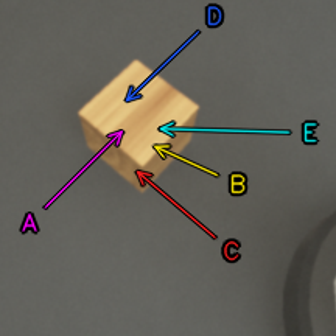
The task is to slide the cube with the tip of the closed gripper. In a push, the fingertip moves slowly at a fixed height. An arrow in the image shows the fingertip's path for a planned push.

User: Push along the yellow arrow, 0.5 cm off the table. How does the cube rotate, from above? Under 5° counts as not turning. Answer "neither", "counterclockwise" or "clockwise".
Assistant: neither
